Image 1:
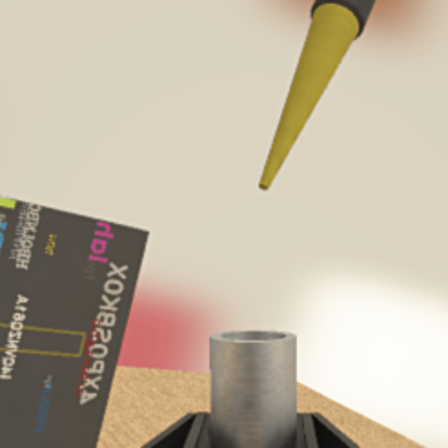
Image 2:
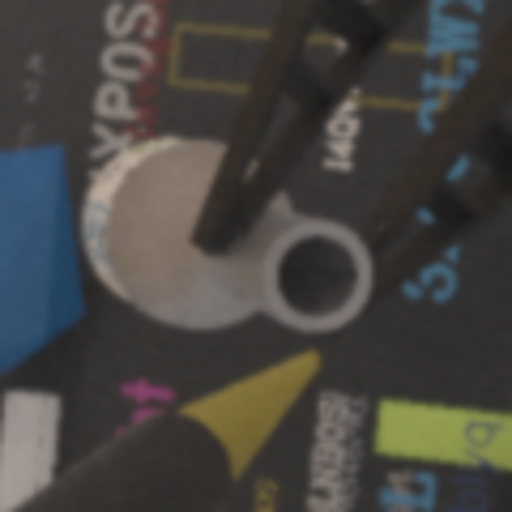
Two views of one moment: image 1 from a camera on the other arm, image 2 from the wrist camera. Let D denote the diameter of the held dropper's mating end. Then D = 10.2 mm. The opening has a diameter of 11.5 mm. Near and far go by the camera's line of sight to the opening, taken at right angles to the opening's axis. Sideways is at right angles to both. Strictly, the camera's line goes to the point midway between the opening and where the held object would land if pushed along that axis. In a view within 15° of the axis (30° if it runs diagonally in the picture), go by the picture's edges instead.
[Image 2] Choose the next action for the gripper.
Tilt the held dropper's back end 19.0° toward the top of the picture and 28.4° further from the camera, pivoting on its tip. Move the held dropper 10.1 mm toward the top of the picture and 4.4 mm further from the camera. Then slide it straight in.
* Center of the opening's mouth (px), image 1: (253, 335)
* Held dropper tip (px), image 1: (263, 187)
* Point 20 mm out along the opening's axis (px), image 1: (253, 221)
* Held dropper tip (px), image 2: (312, 359)
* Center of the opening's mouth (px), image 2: (317, 276)
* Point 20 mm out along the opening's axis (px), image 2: (361, 291)
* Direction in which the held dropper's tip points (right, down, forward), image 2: [0.47, -0.19, 0.86]
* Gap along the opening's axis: 26.8 mm
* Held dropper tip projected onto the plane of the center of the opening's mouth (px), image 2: (259, 330)
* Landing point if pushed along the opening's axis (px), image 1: (263, 327)
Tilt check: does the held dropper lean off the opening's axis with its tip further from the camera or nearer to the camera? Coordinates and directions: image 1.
Nearer
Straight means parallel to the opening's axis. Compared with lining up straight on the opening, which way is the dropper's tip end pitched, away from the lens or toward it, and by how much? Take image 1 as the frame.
Toward the lens, 27.0°
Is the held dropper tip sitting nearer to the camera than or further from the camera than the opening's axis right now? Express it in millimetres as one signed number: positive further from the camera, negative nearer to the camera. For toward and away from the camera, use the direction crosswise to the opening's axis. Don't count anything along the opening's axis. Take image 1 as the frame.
10.9
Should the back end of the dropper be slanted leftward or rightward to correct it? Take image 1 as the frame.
It should be slanted leftward.
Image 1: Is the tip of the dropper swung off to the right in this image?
No.
